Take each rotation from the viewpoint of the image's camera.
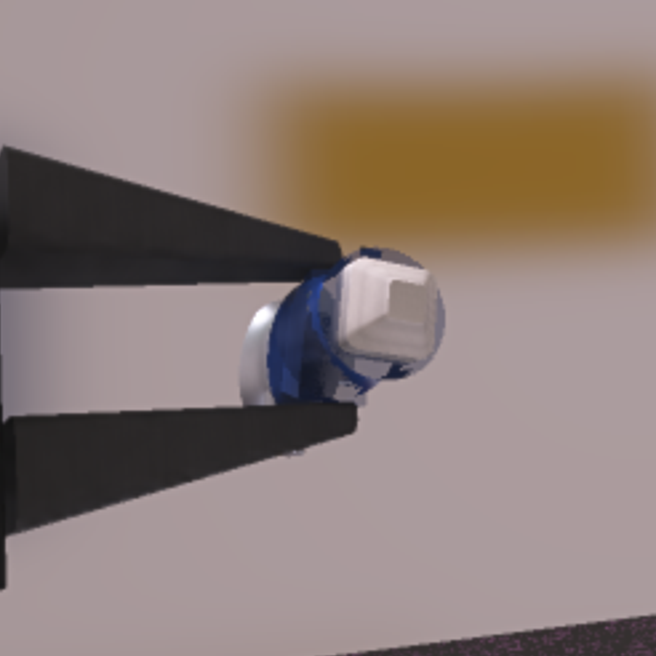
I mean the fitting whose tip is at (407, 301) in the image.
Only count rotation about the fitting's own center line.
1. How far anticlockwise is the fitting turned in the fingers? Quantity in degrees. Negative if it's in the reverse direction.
-10
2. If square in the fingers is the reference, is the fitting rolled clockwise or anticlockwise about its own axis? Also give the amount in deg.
clockwise, 10 degrees
